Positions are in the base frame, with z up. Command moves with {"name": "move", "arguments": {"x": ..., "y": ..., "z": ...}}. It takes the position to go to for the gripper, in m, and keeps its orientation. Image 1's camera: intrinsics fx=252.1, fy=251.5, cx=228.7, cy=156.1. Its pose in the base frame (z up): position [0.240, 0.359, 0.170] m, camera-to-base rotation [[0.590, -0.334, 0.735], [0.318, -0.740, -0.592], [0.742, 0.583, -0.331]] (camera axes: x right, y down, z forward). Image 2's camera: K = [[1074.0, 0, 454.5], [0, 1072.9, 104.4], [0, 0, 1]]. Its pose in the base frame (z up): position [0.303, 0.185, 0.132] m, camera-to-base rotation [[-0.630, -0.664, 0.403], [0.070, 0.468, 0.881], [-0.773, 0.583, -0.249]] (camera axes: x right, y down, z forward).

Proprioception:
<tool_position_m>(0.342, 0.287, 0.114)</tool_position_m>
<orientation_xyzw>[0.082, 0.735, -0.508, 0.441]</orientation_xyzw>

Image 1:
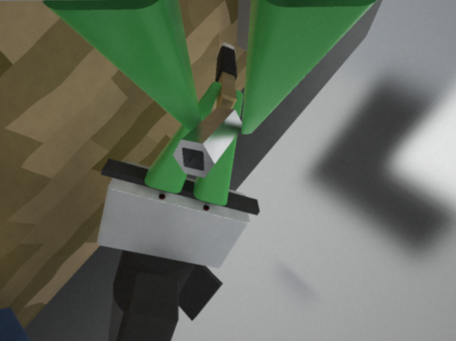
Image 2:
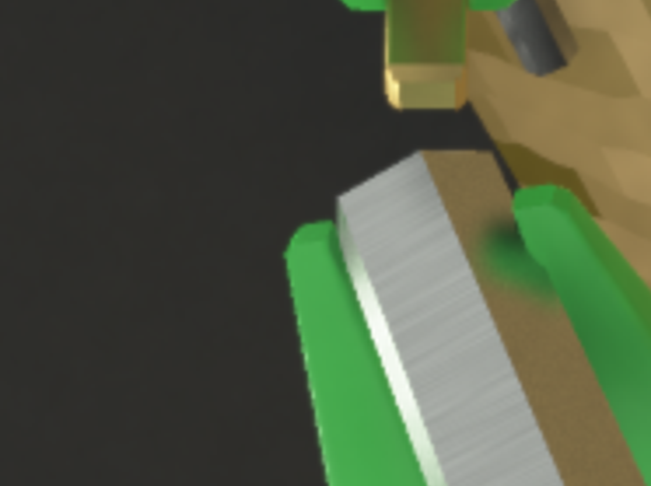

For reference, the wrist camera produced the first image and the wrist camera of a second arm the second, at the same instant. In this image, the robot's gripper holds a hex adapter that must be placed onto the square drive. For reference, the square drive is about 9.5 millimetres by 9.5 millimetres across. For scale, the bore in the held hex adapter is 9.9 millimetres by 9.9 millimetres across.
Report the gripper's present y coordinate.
0.287
